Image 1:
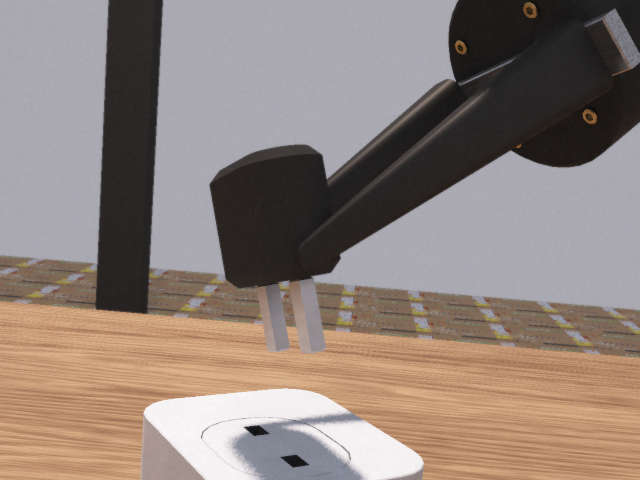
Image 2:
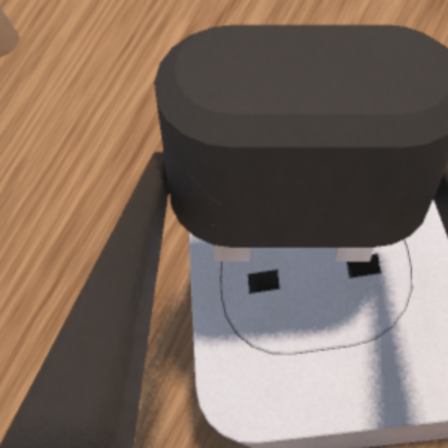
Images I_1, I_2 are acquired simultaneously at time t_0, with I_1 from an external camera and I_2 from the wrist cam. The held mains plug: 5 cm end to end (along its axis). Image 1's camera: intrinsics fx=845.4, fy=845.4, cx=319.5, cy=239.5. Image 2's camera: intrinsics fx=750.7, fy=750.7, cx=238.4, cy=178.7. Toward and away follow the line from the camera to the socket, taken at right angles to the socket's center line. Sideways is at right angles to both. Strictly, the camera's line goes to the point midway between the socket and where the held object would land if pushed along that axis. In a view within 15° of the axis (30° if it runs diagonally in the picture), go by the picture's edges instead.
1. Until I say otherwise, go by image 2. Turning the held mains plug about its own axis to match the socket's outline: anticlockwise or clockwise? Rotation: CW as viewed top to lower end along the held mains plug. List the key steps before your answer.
Across its lower end, its midline runs from [215, 253] to [368, 253]
Matched to the socket, that would run from [215, 256] to [367, 249]
So it's rolled about 3° clockwise
=> anticlockwise
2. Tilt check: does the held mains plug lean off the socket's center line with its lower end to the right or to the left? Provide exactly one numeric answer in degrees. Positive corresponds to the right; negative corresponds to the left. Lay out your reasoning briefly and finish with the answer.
Lower end at [291, 253]
30 mm back along its center line: [303, 157]
If it were straight, that would be at [253, 186]
The difference has a component of 57.8 px to the right
At about 6.61 px/mm, that's 57.8 / 6.61 = 8.7 mm
Its top leans asin(8.7 / 30) = 17° that way, so its lower end points to the left
=> -17
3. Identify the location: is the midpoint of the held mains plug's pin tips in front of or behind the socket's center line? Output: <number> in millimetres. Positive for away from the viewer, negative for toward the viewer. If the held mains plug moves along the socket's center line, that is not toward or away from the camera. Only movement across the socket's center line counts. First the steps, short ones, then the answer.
Image 2: lower end at [291, 253], socket at [312, 273]
Image 1: lower end at [295, 351], socket at [274, 445]
Let g be the gap along the axis, d the offset away from image 2's camera, and s the offset to the right in image 2
s ≈ -1.7 mm
In image 2 it looks 5.2 mm out along the axis: 0.34 g + 0.94 d + 0.01 s = 5.2
In image 1 it looks 23.5 mm out along the axis: 0.93 g - 0.27 d + 0.24 s = 23.5
Solving: g = 24.7 mm, d = -3.4 mm
=> -3.4
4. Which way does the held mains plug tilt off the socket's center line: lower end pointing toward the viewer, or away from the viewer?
toward
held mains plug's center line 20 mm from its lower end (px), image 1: [282, 274]
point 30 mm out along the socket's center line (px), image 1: [282, 331]
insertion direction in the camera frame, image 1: [-0.08, 0.99, 0.13]
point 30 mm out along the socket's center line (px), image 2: [285, 222]
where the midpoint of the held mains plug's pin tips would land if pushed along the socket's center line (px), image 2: [313, 291]
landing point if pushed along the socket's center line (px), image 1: [288, 443]
